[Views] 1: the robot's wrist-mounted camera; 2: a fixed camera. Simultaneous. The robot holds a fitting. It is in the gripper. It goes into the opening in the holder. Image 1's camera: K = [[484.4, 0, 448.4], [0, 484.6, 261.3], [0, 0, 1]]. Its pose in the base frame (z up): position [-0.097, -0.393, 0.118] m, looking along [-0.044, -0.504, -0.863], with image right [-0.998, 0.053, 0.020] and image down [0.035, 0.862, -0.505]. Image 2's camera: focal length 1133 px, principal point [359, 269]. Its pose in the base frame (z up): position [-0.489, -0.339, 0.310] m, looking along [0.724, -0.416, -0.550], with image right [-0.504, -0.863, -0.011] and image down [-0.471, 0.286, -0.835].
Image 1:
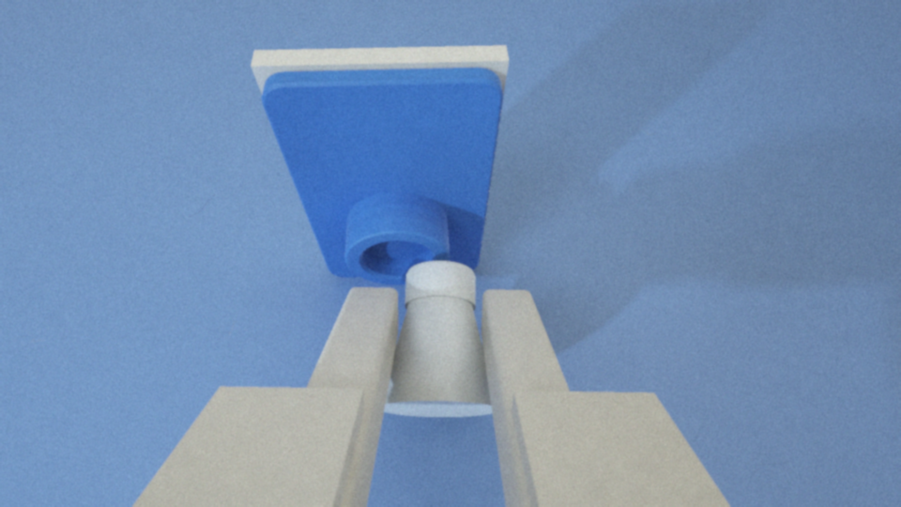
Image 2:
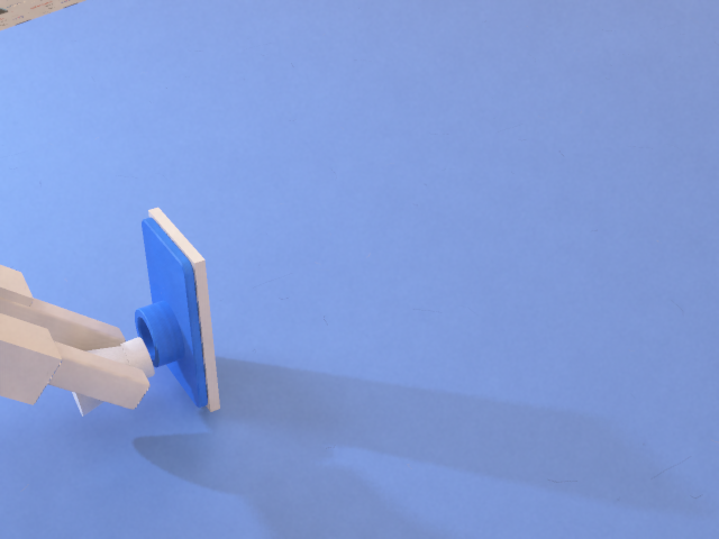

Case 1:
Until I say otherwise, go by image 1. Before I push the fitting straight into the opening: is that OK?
No. Swing the fitting's rear end 4° right and 6° to the near side, pivoting on its tip. Move the fitting 11.3 mm left and 0.6 mm to the near side. Then guide it straight in.
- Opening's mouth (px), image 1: [397, 261]
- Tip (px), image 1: [440, 274]
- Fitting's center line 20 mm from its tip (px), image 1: [439, 348]
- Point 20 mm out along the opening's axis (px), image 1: [398, 331]
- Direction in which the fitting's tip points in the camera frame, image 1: [0.01, -0.91, 0.41]
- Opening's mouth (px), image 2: [146, 338]
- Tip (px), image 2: [147, 355]
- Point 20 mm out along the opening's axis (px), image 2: [103, 352]
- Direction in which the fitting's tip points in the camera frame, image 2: [0.89, -0.34, 0.31]
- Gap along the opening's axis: 4.1 mm
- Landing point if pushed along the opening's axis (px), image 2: [155, 353]
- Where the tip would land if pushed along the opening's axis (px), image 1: [440, 261]
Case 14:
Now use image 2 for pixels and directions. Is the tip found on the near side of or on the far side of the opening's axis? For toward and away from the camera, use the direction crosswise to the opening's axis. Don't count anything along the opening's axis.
Near side
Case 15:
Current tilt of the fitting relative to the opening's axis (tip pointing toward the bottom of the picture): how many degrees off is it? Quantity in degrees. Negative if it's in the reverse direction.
-3
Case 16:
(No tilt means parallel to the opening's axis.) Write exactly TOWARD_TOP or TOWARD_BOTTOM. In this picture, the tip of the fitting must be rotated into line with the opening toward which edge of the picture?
TOWARD_BOTTOM
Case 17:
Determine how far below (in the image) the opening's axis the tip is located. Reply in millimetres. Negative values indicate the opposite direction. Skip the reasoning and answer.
7.5
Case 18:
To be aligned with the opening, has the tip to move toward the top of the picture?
Yes
